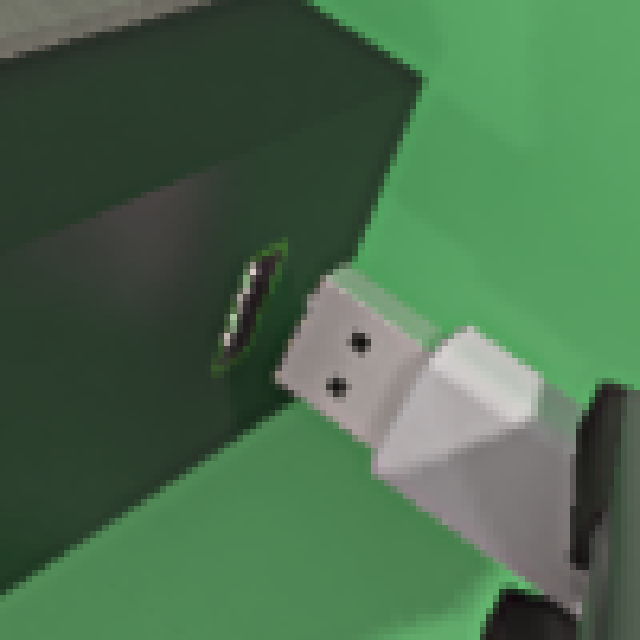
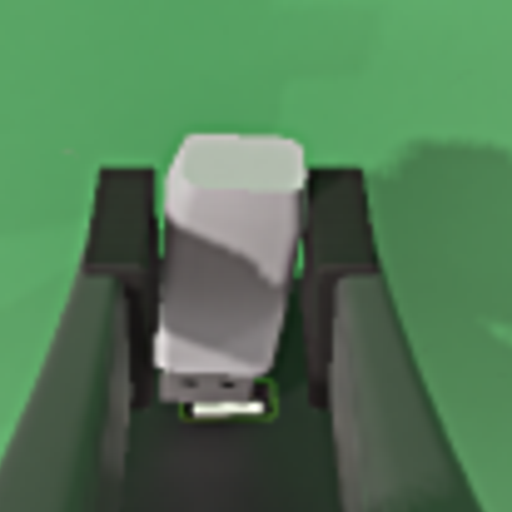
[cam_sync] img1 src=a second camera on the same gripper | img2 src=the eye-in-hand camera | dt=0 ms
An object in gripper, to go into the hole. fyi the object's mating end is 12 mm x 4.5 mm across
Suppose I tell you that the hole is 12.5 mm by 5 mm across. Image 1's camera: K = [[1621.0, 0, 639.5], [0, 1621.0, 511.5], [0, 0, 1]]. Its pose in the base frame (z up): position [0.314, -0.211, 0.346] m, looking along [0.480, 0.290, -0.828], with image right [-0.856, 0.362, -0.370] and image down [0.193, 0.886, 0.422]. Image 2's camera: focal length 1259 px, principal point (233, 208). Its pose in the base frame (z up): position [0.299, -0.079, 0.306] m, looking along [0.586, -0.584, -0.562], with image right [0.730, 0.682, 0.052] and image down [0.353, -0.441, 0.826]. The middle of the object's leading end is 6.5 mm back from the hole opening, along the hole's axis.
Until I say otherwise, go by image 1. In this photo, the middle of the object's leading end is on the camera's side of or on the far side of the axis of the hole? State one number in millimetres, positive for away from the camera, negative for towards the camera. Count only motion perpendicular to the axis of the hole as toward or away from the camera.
-3

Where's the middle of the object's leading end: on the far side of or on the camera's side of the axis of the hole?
camera's side

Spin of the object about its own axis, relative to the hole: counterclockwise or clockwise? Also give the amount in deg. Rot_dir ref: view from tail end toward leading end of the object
clockwise, 3 degrees

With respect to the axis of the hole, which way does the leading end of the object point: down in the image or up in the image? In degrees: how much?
up, 2 degrees

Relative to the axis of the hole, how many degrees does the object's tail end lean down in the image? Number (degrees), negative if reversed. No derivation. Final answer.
+2

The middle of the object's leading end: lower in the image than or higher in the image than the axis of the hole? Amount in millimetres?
higher, 2 mm

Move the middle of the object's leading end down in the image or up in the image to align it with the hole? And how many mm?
down, 2 mm

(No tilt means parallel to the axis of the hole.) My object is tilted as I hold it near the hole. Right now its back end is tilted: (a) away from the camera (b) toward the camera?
a

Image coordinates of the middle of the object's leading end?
(309, 321)

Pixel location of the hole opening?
(248, 308)

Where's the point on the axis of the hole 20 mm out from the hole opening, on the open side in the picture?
(424, 425)

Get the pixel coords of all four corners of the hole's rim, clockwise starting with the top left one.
(252, 262), (283, 246), (245, 351), (214, 369)

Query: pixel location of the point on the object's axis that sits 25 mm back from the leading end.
(533, 479)

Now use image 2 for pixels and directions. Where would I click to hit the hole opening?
(228, 399)

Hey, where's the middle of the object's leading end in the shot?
(205, 388)

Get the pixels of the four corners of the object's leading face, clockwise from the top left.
(162, 372), (248, 376), (248, 405), (161, 401)

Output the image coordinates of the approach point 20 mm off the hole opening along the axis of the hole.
(234, 332)

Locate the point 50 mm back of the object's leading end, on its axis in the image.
(242, 169)

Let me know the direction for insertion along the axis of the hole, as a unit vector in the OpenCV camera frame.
[-0.05, 0.56, 0.82]

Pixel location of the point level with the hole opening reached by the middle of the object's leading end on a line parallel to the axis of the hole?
(204, 409)

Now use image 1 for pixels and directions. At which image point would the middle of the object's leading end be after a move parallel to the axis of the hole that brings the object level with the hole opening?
(251, 282)

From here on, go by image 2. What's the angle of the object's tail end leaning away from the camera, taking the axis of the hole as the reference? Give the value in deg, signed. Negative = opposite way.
+2

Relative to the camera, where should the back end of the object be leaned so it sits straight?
Toward the camera
